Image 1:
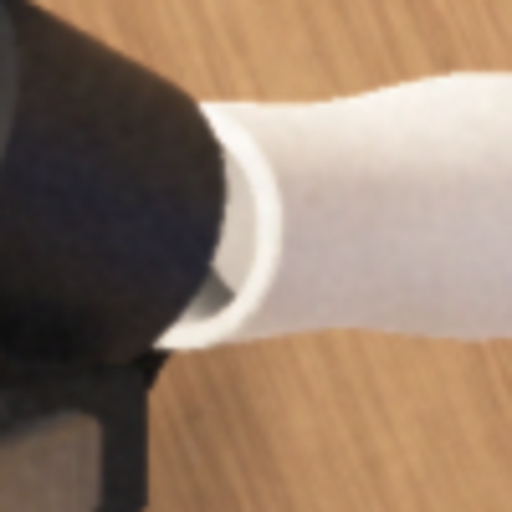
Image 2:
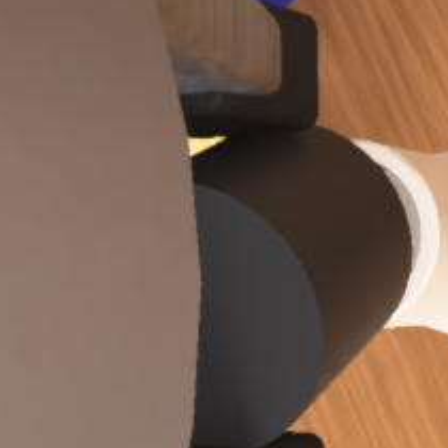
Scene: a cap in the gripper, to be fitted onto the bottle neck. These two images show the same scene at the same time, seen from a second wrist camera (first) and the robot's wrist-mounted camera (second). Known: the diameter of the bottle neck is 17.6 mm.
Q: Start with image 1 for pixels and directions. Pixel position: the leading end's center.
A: [97, 220]
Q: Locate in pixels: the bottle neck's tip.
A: [173, 225]
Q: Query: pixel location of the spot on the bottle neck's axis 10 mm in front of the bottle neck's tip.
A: [86, 230]
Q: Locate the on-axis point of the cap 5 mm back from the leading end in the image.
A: [50, 199]
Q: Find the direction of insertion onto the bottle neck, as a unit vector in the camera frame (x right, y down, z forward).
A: [0.61, 0.02, 0.79]
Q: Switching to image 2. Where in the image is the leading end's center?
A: [296, 239]
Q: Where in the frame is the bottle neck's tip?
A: [347, 234]
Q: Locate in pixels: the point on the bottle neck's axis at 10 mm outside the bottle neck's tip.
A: [300, 232]
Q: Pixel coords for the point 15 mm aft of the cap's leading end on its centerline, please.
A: [221, 296]
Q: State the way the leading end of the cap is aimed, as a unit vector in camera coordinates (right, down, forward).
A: [0.38, -0.28, 0.88]
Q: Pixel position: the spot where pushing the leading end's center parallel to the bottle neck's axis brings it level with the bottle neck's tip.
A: [340, 242]
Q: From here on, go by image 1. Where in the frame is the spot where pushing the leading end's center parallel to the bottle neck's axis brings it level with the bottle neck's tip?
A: [180, 216]
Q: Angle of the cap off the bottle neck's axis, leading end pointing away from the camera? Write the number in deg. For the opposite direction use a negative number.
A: -1
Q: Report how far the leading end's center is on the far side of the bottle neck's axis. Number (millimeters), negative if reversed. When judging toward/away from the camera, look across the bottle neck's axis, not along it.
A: -0.7
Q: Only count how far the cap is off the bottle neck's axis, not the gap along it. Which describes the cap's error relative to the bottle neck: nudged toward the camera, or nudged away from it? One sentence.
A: It's nudged toward the camera.
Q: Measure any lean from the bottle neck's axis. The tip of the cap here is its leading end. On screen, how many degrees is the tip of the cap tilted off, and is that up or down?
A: 18°, down
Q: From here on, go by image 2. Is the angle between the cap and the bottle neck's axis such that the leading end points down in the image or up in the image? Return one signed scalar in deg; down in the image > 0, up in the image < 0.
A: -18
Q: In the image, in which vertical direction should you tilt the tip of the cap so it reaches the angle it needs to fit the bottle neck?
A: Down
